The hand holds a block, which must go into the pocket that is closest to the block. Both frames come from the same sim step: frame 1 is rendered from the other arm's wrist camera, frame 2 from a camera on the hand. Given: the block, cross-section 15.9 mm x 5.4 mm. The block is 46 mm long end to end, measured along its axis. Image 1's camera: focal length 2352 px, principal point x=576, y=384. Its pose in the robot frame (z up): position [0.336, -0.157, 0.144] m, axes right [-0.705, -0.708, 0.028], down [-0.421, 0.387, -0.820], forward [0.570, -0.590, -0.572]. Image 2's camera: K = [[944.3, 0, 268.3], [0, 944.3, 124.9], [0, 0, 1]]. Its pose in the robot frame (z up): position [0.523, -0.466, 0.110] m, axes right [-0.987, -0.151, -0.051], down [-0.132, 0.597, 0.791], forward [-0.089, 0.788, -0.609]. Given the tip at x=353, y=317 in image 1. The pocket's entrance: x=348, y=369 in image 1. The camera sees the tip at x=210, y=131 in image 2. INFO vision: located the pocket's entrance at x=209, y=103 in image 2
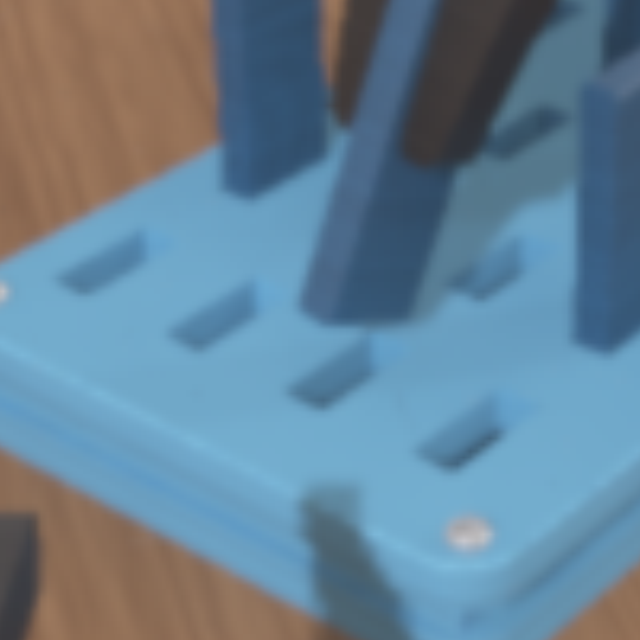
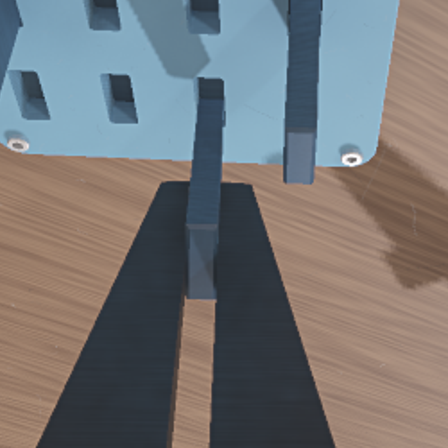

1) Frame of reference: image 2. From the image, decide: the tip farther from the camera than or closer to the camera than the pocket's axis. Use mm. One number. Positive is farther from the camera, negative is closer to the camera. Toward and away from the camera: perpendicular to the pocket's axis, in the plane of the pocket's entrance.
-0.3

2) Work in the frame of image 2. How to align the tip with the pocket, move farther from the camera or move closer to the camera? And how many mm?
0.3 mm farther
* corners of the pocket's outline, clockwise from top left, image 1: x=280, y=391, x=374, y=329, x=414, y=348, x=321, y=411
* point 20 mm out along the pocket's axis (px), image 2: x=201, y=179

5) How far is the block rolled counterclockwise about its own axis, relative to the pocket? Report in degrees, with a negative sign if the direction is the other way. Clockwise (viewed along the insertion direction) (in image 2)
-2.3
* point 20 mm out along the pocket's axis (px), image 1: x=343, y=227
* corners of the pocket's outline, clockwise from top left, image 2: x=192, y=77, x=223, y=78, x=226, y=127, x=197, y=126
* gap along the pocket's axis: 7.7 mm

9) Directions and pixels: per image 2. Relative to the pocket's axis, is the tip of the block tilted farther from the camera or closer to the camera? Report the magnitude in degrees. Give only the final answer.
23.8 degrees farther

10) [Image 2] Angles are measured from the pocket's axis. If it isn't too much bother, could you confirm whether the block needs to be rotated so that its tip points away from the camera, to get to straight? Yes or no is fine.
No

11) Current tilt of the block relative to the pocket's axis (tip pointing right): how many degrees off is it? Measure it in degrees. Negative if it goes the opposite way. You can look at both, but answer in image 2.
-1.2

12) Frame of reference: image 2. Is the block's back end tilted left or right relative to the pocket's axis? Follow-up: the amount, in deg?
1.2 degrees right
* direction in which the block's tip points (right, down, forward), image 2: [-0.02, -0.48, 0.87]
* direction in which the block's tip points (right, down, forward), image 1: [-0.32, 0.90, 0.29]
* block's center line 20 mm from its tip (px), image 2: x=207, y=182
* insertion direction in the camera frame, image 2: [0.05, -0.79, 0.61]
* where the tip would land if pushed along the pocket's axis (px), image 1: x=354, y=371
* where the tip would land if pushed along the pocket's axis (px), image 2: x=213, y=102
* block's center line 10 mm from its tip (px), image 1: x=377, y=240

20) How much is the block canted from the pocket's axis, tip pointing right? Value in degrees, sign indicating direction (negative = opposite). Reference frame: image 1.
-18.5

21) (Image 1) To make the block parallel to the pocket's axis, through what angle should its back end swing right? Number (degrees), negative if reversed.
-18.5
